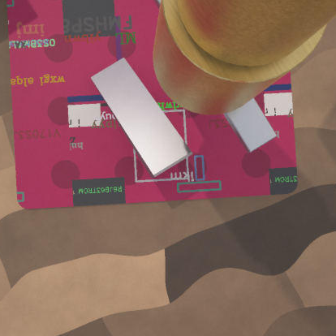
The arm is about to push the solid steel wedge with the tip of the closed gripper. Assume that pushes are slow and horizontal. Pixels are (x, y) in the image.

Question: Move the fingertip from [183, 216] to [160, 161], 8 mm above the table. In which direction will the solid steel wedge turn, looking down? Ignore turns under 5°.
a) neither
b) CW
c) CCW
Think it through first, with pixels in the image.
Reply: In the image, it goes mostly up.
The center of mass is at [147, 130].
The push's line passes through the center of mass.
Pushing up, through the center of mass, slides it with almost no turn.
Answer: a
